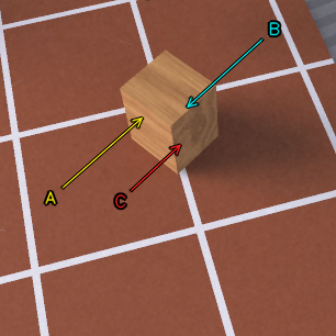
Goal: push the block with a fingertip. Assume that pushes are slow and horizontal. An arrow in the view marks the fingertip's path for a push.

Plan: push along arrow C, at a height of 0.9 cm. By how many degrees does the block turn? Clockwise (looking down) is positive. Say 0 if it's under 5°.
-27
